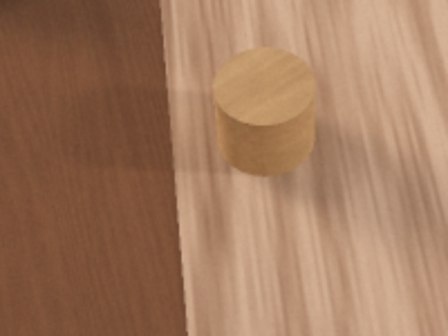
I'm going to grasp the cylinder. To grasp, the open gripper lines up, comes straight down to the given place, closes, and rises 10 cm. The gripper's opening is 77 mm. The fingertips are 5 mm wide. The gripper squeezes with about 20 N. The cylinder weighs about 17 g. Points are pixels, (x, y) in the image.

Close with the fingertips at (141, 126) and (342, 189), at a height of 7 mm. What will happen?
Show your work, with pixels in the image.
Way in: clear.
The fingers overlap it by 22 mm from their tips.
They meet a corner or a slope.
That's too steep for friction to hold.
Answer: It slips out as the fingers close.
